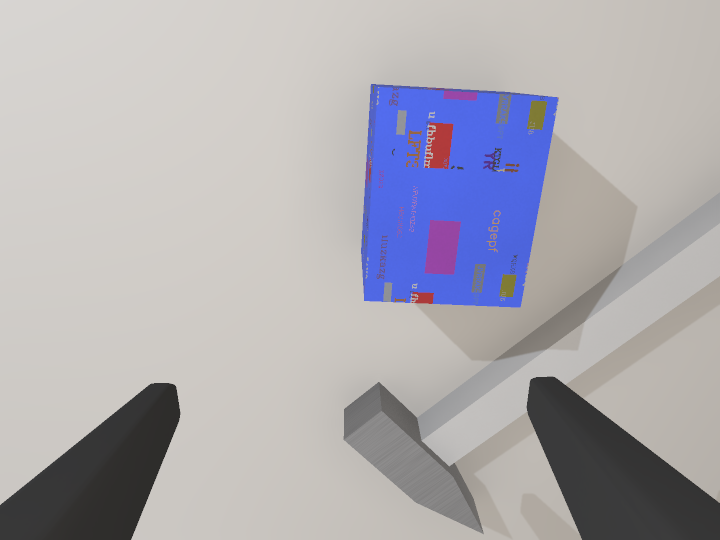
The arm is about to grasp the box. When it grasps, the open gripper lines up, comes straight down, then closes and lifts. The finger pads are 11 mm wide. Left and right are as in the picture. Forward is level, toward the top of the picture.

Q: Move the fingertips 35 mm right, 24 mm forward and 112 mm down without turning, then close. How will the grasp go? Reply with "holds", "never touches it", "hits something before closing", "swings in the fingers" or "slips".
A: holds

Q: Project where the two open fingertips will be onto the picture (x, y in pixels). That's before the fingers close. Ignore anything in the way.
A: (343, 186) and (531, 184)

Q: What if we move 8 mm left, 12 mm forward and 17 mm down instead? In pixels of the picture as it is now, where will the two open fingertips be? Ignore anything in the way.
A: (162, 316) and (479, 311)

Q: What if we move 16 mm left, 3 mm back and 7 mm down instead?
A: (118, 395) and (447, 389)

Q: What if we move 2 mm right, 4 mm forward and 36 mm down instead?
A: (223, 314) and (495, 310)
